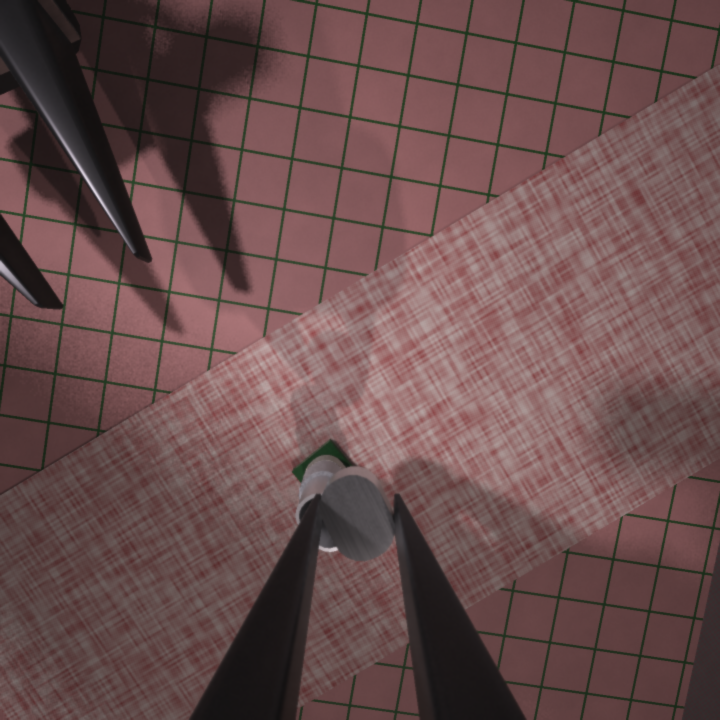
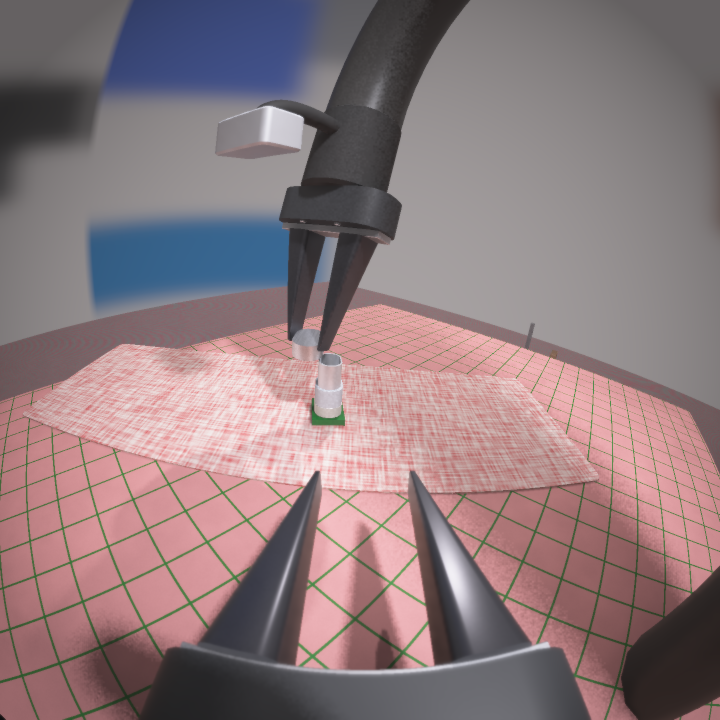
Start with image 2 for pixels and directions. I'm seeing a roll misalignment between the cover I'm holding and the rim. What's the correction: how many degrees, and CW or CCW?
12° CCW
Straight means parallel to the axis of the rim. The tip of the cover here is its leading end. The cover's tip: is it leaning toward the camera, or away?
away
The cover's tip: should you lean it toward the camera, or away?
toward
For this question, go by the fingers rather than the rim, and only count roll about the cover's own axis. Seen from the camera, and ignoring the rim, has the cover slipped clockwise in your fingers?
No
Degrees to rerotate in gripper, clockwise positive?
+27°
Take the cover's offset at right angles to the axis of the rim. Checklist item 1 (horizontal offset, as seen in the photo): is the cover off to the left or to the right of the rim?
Left
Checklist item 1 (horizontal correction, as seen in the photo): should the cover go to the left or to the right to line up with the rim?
Right
